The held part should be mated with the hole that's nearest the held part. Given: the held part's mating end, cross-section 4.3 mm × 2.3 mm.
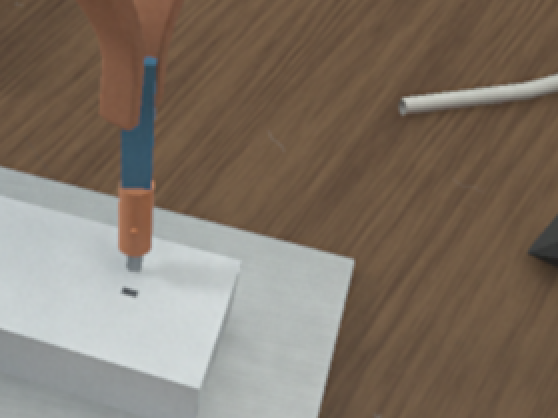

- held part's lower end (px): [134, 270]
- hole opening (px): [129, 292]
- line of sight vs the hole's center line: 38°
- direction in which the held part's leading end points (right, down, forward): [0.05, 0.77, 0.64]
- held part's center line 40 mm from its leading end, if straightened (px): [143, 168]
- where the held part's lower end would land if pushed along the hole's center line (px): [134, 271]
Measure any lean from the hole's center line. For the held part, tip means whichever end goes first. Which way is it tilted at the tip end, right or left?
right
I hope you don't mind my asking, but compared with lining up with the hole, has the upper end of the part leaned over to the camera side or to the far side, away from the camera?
Far side
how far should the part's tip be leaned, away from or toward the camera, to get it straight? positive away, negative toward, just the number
+9°
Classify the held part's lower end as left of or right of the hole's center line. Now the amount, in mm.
right, 1 mm
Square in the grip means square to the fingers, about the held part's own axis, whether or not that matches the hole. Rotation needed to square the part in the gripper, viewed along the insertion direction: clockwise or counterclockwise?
Clockwise
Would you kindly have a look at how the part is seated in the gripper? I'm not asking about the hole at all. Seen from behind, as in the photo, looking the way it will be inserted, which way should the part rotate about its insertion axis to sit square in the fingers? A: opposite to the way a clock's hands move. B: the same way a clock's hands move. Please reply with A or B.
B
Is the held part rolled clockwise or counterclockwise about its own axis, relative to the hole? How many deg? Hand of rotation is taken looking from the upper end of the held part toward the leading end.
Can't tell exactly from this view: probably between 0° and 38° counterclockwise. I'd look again from closer, or from another side.
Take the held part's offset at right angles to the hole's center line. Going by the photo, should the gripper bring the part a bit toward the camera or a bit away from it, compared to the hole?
A bit toward the camera, 7 mm.
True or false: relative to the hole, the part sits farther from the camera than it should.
True
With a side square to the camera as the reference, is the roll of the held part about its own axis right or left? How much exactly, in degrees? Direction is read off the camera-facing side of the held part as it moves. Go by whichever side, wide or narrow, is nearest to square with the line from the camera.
Hard to tell from this view: probably between 35° left and 4° right. A closer look or another angle would help.
